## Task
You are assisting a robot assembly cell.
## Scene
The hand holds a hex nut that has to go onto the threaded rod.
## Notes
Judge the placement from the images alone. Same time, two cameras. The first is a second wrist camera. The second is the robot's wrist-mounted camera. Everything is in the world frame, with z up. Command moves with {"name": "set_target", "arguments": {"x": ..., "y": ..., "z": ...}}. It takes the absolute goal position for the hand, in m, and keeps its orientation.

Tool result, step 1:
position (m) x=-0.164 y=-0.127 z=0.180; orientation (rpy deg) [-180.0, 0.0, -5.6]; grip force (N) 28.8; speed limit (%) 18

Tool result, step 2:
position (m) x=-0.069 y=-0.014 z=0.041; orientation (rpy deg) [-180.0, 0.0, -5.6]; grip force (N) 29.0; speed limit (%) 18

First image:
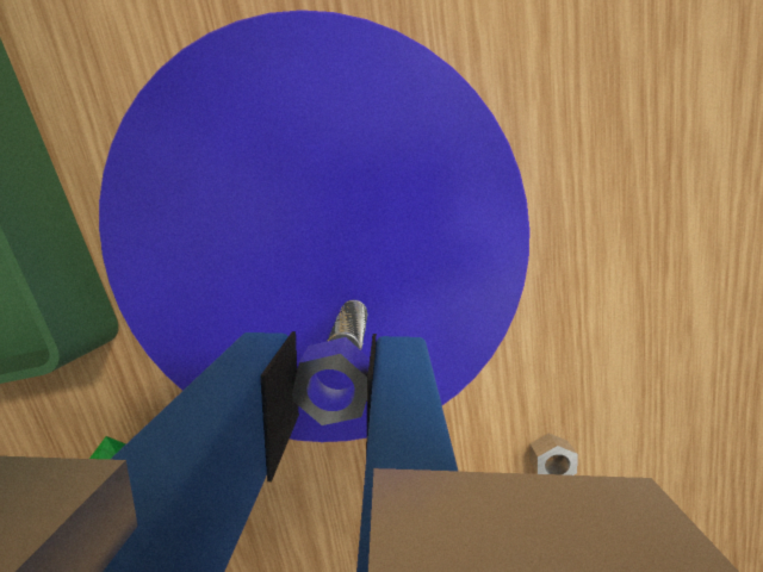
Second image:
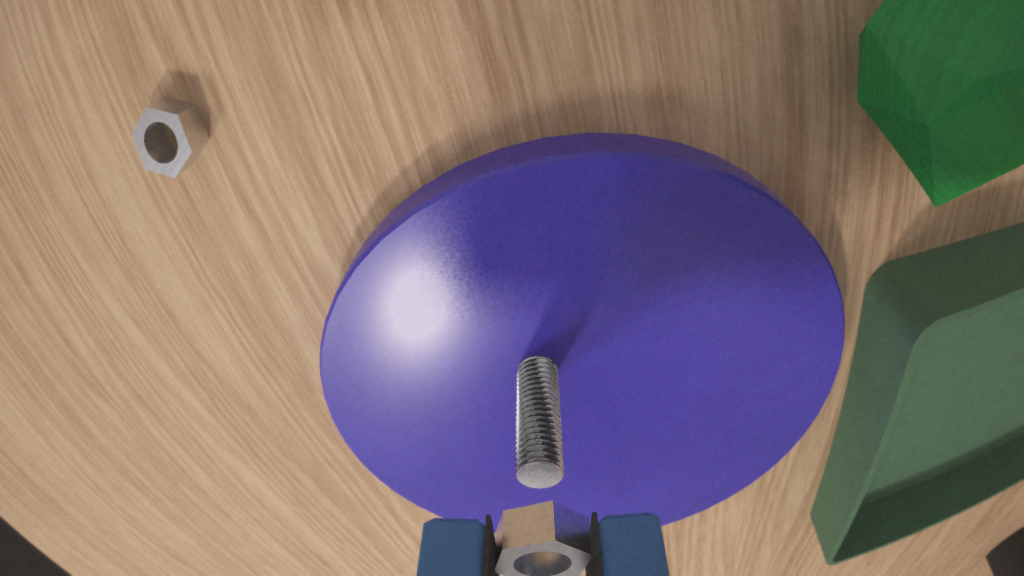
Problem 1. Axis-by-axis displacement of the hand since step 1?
x=0.095 y=0.113 z=-0.139
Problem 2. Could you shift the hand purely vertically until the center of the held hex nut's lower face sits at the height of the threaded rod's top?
{"name": "set_target", "arguments": {"x": -0.069, "y": -0.014, "z": 0.032}}
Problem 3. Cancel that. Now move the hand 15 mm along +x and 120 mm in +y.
{"name": "set_target", "arguments": {"x": -0.054, "y": 0.106, "z": 0.041}}
